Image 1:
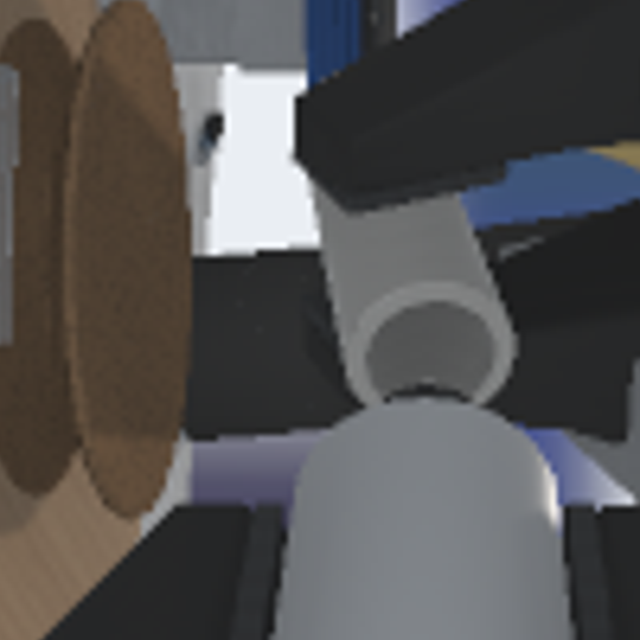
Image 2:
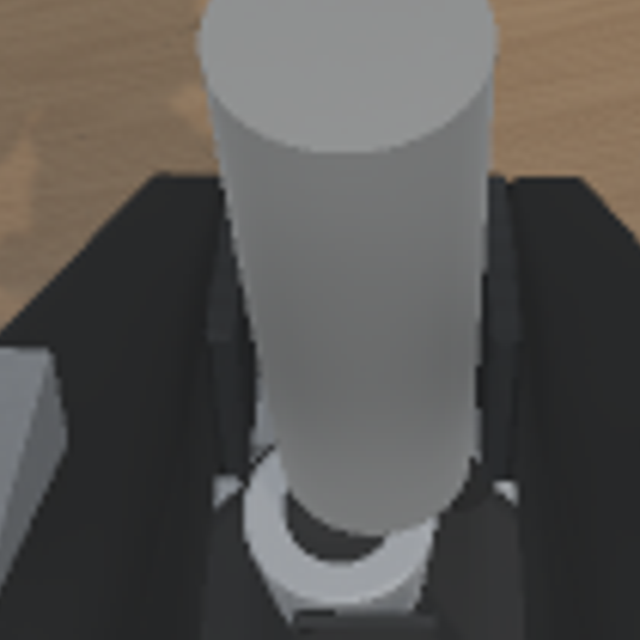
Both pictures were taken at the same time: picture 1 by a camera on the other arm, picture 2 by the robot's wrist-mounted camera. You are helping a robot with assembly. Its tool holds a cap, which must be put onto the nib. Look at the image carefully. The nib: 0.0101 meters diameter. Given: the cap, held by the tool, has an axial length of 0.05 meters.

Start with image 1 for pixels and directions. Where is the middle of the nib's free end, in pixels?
(428,397)

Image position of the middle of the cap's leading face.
(431,357)

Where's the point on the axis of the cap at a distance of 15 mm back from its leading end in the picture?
(405,271)

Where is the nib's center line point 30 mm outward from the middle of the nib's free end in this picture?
(432,227)

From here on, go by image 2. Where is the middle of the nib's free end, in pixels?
(335,482)

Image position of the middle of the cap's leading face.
(375,452)

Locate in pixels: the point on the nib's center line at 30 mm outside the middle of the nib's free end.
(325,383)

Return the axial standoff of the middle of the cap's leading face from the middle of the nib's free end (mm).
11.5 mm

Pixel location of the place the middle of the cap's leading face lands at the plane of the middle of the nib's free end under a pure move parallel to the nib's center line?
(375,483)

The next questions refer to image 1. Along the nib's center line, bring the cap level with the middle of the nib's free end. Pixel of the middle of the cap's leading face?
(429,433)

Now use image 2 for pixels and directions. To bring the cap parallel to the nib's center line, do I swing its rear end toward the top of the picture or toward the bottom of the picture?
down

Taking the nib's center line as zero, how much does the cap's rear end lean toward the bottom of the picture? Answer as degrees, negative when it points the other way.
-9.6

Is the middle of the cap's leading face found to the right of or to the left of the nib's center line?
right

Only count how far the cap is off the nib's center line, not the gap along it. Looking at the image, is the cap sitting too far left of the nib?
No

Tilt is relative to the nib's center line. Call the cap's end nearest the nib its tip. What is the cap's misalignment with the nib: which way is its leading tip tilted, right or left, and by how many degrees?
Right, 1.9 degrees
